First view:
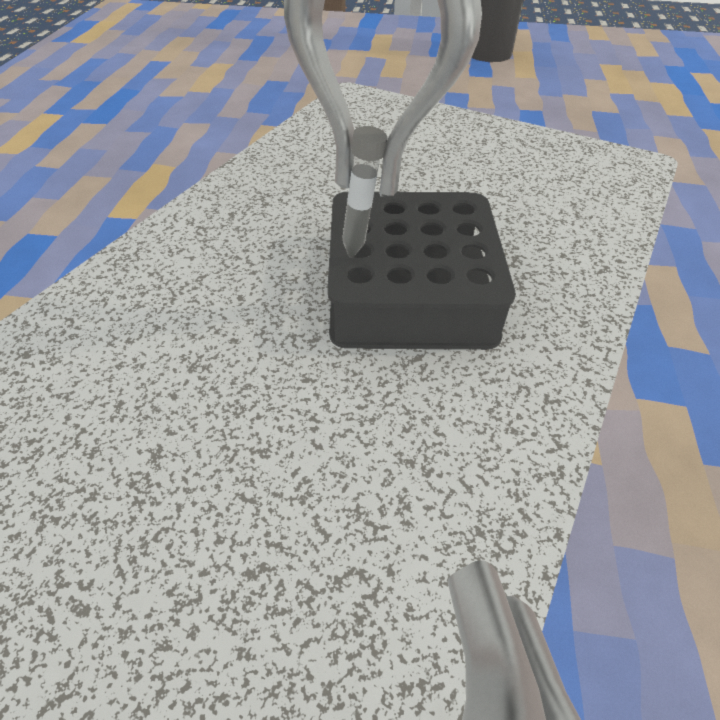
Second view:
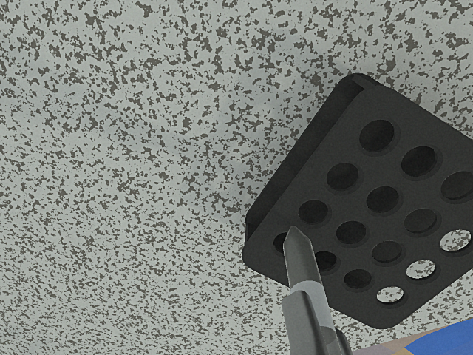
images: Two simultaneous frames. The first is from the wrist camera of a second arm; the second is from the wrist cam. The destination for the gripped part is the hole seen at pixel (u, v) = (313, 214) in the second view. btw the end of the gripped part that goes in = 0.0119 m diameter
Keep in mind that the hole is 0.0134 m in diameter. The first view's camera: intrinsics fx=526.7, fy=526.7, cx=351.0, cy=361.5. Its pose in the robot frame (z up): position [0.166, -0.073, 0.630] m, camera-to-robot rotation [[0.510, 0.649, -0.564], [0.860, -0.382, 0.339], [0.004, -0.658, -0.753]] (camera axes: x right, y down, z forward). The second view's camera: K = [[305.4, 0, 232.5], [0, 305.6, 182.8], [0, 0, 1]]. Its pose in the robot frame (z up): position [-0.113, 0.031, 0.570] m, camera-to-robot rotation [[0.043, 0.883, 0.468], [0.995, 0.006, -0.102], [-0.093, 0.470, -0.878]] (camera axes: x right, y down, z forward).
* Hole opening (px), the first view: (359, 248)
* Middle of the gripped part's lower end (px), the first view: (351, 256)
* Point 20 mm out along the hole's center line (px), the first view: (360, 217)
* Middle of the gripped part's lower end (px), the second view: (293, 228)
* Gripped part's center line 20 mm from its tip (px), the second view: (300, 262)
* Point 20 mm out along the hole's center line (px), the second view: (320, 242)
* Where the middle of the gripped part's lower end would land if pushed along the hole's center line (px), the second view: (292, 224)
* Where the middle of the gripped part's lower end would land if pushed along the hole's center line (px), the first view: (351, 259)
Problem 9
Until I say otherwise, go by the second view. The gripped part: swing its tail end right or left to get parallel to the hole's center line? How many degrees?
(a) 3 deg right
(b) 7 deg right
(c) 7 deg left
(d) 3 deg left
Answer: d
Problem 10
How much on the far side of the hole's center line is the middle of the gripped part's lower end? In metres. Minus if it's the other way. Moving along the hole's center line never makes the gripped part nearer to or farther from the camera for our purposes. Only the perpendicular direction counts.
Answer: 0.0039
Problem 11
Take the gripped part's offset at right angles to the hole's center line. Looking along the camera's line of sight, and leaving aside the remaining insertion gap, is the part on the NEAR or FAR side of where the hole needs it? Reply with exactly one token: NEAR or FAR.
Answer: FAR
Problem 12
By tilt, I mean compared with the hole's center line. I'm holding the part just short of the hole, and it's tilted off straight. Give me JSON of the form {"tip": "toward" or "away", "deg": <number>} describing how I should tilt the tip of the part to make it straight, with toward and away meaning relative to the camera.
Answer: {"tip": "away", "deg": 7}
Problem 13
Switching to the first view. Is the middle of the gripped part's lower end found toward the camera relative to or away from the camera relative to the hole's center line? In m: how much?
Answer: 0.0097 m toward
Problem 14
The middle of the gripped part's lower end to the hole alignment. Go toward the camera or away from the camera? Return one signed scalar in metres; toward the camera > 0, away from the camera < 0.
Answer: -0.0097
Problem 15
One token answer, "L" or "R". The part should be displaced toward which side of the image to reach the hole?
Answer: R
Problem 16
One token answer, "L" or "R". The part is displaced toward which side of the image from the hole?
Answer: L
